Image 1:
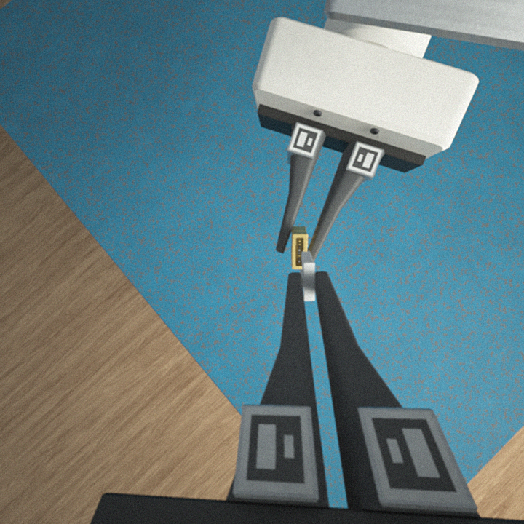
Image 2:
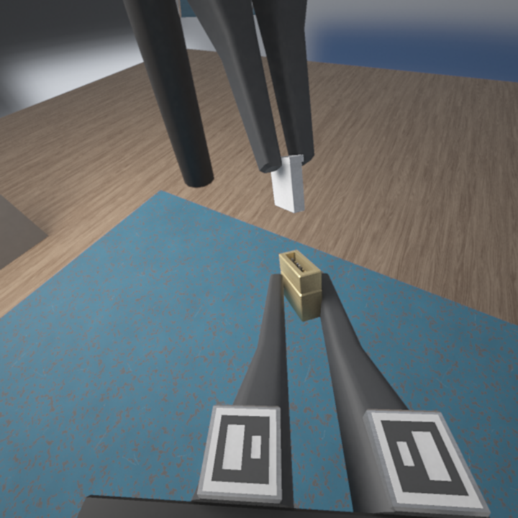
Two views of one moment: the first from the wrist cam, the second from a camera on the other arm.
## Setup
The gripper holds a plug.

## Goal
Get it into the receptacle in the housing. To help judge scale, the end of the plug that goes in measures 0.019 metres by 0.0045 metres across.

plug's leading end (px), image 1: (305, 267)
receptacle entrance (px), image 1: (299, 252)
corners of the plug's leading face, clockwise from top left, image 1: (301, 251), (310, 250), (310, 282), (302, 282)
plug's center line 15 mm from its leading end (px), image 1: (308, 279)
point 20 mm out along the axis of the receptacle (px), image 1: (301, 263)
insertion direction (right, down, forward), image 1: [0.10, -0.36, 0.93]
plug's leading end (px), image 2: (288, 207)
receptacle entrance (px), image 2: (298, 261)
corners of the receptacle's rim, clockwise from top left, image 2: (284, 254), (294, 252), (314, 269), (302, 272)
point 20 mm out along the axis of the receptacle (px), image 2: (295, 217)
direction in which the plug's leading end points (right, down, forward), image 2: [0.15, 0.90, 0.41]
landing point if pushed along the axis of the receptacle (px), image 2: (293, 262)
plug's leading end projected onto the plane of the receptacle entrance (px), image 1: (303, 252)

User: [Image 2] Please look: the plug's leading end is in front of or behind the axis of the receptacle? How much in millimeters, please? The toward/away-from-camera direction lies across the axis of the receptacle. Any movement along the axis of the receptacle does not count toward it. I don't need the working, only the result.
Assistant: in front, 1 mm

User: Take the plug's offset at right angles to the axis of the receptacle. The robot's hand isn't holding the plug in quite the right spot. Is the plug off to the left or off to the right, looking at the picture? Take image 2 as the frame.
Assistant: It's off to the left.

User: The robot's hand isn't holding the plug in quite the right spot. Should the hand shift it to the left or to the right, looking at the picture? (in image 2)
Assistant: It should shift it to the right.

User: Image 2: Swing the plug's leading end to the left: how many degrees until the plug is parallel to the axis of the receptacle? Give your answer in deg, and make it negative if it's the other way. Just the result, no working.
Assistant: 1

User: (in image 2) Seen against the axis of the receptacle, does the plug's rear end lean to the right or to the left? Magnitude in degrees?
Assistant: left, 1°
